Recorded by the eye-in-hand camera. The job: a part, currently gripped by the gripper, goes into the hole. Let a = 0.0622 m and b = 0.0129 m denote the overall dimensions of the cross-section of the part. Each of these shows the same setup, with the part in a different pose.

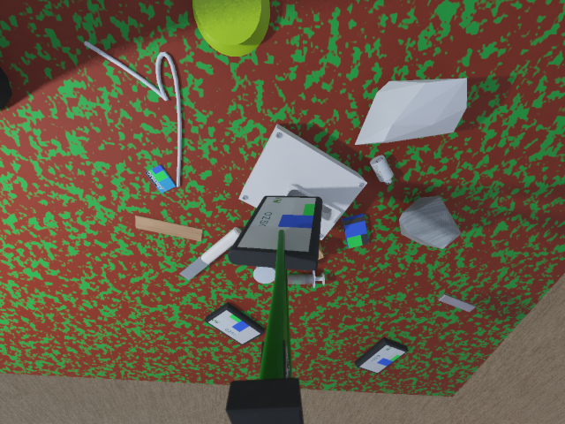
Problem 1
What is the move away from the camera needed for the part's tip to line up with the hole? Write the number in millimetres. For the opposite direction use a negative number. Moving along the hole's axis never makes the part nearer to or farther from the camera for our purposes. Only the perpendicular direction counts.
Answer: 24
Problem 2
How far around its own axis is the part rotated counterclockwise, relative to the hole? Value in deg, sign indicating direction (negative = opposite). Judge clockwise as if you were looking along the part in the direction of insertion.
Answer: 33
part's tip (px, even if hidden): [292, 201]
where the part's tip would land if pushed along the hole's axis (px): [291, 191]
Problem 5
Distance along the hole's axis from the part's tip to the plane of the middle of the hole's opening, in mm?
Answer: Can't tell exactly from this far: probably 12 to 40 mm. A closer look would help.

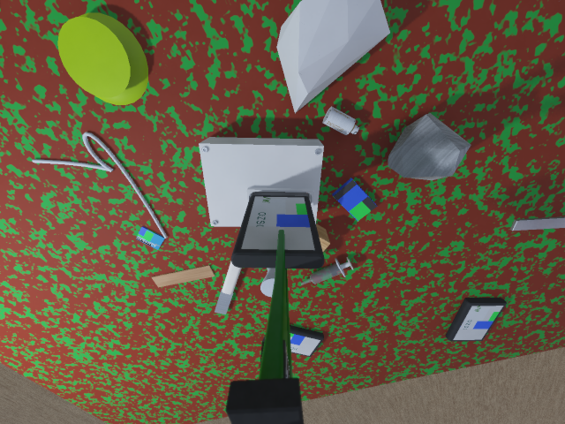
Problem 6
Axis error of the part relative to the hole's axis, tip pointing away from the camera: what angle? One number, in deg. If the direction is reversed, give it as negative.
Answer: 0
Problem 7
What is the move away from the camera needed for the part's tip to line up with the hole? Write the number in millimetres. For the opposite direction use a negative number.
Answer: 0
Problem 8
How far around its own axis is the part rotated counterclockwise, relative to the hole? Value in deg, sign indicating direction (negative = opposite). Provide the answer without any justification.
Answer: 0
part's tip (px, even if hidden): [279, 200]
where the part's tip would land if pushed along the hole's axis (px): [279, 199]
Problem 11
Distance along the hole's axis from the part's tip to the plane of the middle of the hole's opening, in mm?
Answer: Can't tell exactly from this far: probably 0 to 14 mm. A closer look would help.

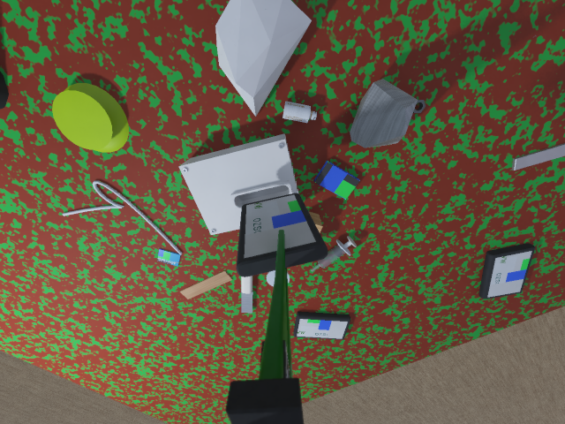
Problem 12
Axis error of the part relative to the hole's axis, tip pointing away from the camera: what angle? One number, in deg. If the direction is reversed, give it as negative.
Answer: 3
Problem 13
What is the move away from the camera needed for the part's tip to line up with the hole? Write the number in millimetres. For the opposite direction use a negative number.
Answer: 5
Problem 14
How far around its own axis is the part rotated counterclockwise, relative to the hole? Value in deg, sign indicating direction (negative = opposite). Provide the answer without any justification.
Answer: -3
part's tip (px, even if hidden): [271, 203]
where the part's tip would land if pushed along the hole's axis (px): [272, 194]
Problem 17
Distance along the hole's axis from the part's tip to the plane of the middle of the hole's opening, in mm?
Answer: Can't tell exactly from this far: probably 10 to 36 mm. A closer look would help.
